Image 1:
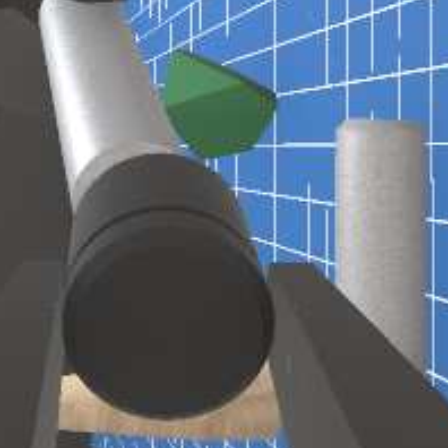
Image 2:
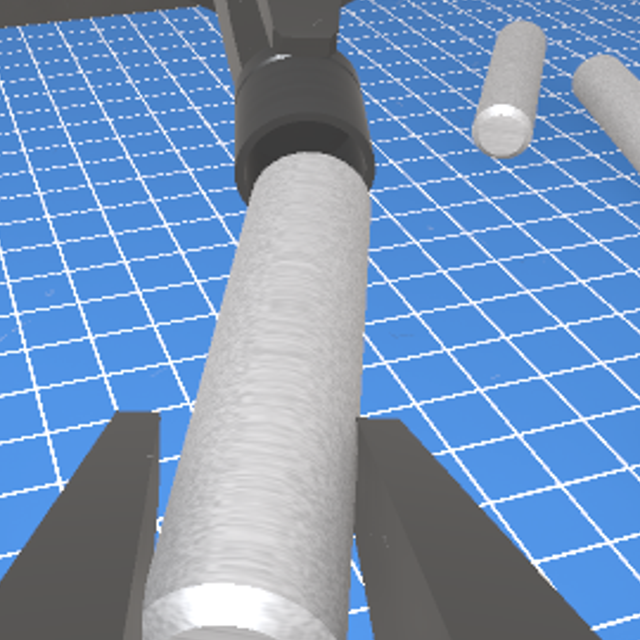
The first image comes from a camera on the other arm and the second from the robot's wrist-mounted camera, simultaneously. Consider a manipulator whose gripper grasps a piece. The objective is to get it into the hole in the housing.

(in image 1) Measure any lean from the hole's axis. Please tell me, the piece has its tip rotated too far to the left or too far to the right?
Too far to the right.

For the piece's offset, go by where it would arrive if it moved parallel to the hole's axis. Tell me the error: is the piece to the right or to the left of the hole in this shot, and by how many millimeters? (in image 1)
To the left, 3 millimeters

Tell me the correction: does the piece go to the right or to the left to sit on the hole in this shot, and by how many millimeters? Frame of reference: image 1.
To the right, 3 millimeters

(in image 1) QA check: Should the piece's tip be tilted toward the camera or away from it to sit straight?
The tip should be tilted 9° toward the camera.

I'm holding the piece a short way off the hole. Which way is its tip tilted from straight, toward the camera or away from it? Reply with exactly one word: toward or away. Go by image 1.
away
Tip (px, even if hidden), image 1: [136, 205]
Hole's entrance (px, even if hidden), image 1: [159, 236]
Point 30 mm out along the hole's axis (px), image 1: [151, 157]
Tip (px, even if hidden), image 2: [311, 200]
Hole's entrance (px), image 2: [304, 172]
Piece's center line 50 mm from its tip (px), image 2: [273, 434]
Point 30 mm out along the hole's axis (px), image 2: [317, 306]
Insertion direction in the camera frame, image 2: [0.01, -0.61, 0.79]
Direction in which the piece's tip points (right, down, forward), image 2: [0.16, -0.49, 0.86]
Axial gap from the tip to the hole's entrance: 11 mm
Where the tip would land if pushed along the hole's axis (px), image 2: [307, 158]
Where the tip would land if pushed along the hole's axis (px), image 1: [138, 237]

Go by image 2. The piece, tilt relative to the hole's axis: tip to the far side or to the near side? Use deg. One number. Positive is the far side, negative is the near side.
9

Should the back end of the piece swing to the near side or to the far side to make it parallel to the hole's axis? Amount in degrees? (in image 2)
Far side, 9 degrees

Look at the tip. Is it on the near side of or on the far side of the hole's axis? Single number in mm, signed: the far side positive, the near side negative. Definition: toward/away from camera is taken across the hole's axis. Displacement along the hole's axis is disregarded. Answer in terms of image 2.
-2
